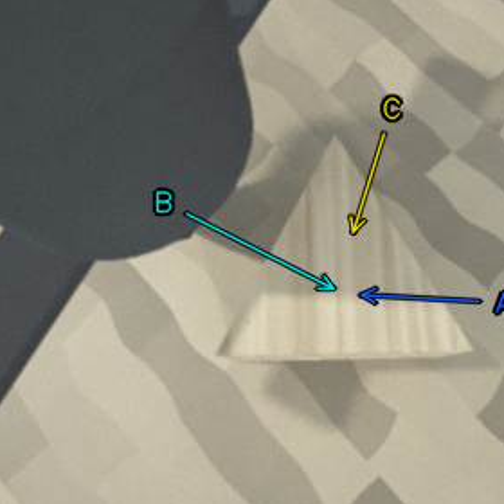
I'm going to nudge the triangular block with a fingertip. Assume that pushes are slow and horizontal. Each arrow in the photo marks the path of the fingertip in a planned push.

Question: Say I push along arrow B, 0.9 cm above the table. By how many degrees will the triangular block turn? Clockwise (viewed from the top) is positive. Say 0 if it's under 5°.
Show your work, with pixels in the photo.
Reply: The push goes from (186, 213) to (333, 288).
In the photo, it goes mostly right.
The center of mass is at (337, 284). Projected to the push's height, it's at (336, 290).
The push's line passes through the center of mass.
Pushing right, through the center of mass, slides it with almost no turn.
Answer: 0
